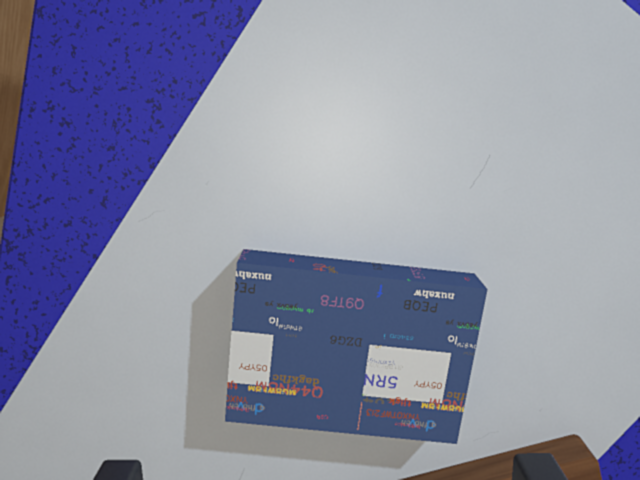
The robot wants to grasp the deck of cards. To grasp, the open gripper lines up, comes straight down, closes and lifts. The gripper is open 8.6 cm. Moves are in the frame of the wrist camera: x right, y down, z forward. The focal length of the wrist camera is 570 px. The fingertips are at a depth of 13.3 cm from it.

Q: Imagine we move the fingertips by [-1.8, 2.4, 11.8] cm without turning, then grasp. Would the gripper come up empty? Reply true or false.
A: true

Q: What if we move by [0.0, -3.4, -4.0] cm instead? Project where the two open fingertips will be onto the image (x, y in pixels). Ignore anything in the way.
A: [69, 374] and [592, 365]

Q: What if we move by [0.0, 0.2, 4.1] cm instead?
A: [185, 429] and [466, 425]
